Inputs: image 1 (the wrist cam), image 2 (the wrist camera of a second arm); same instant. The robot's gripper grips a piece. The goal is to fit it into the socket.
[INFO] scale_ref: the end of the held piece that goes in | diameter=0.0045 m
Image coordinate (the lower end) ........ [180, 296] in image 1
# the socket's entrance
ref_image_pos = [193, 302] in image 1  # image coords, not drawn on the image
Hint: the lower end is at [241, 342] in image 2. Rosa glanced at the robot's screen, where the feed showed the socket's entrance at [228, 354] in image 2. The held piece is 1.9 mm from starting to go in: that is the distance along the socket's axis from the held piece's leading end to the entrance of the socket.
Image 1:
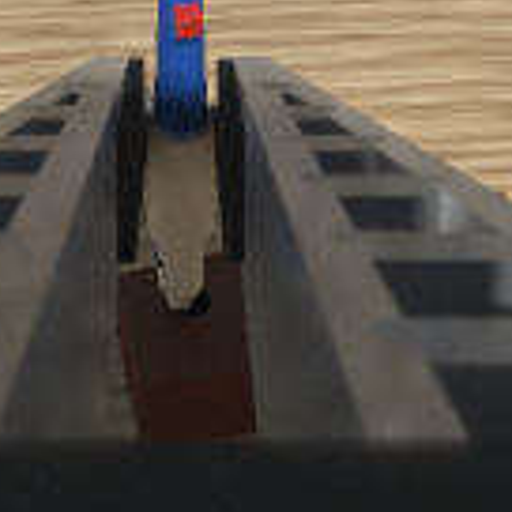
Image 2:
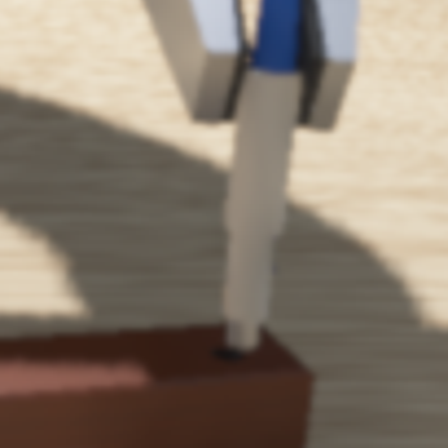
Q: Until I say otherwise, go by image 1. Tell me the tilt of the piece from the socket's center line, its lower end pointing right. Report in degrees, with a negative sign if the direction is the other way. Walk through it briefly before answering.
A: Lower end at [180, 296]
50 mm back along its center line: [180, 72]
If it were straight, that would be at [180, 72]
The difference has a component of 0.0 px left
At about 8.41 px/mm, that's 0.0 / 8.41 = 0.0 mm
Its upper end leans asin(0.0 / 50) = 0° that way
Answer: 0

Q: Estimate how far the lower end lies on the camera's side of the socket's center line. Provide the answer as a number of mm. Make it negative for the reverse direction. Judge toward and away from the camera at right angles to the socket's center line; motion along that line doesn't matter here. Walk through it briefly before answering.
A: Image 1: lower end at [180, 296], socket at [193, 302]
Image 2: lower end at [241, 342], socket at [228, 354]
Let g be the gap along the axis, d the offset away from image 1's camera, and s the offset to the right in image 1
s ≈ -1.9 mm
In image 1 it looks 0.8 mm out along the axis: 0.5 g + 0.87 d + 0.01 s = 0.8
In image 2 it looks 2.0 mm out along the axis: 0.92 g - 0.38 d - 0.08 s = 2.0
Solving: g = 1.9 mm, d = -0.2 mm
Answer: 0.2

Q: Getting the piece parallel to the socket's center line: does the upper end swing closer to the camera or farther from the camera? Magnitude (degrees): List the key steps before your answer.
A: Lower end at [180, 296]
50 mm back along its center line: [180, 72]
If it were straight, that would be at [180, 72]
The difference has a component of 0.0 px farther from the camera
At about 6.2 px/mm, that's 0.0 / 6.2 = 0.0 mm
Its upper end leans asin(0.0 / 50) = 0° that way
Answer: 0 degrees
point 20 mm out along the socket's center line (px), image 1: [194, 227]
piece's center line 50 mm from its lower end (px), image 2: [276, 17]
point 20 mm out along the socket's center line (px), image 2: [241, 230]
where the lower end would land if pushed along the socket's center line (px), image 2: [240, 354]
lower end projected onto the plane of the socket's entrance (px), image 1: [180, 302]
